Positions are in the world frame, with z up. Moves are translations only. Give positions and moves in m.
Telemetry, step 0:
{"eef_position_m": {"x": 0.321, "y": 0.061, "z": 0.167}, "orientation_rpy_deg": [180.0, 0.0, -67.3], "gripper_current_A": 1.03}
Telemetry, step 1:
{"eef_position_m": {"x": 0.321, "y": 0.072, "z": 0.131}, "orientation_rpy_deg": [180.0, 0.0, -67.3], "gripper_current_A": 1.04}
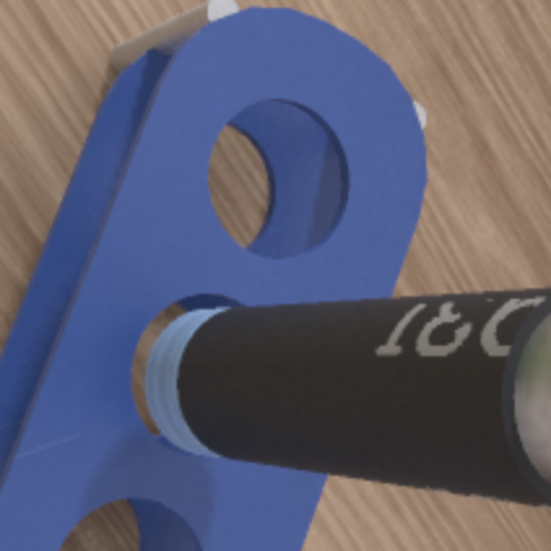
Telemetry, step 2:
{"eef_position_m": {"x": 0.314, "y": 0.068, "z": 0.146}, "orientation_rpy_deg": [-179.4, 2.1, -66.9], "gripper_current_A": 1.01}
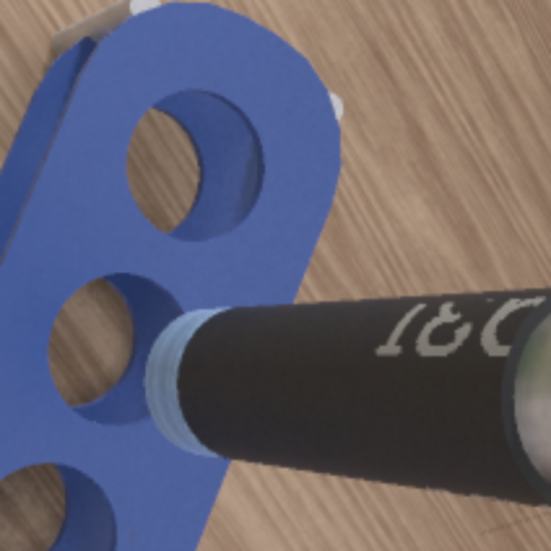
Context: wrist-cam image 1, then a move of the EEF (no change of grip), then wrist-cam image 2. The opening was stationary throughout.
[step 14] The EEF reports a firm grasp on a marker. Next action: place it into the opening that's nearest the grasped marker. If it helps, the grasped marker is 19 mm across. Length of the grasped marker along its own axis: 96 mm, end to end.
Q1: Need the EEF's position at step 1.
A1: {"x": 0.321, "y": 0.072, "z": 0.131}

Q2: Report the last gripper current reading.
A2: 1.01 A

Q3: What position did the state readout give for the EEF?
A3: {"x": 0.314, "y": 0.068, "z": 0.146}
